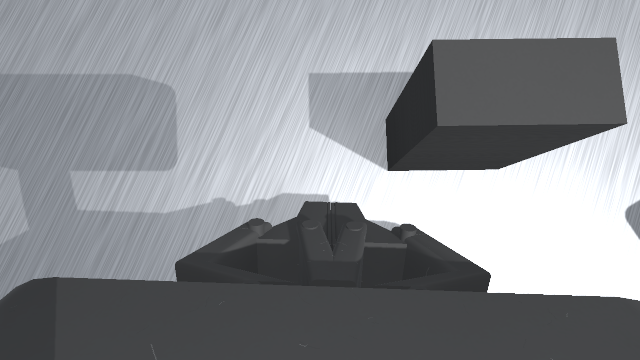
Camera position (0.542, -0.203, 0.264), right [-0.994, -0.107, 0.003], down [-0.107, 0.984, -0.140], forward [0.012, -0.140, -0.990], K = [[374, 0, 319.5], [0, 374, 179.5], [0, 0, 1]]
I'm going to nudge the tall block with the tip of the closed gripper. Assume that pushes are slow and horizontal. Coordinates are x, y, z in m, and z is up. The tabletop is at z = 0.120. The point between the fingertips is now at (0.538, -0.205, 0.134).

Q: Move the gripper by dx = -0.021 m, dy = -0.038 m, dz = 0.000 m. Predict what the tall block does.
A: It slides, and turns clockwise by about 30° (seen from above).

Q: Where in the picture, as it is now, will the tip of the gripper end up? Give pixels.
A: (397, 130)

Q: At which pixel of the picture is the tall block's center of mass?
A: (473, 120)
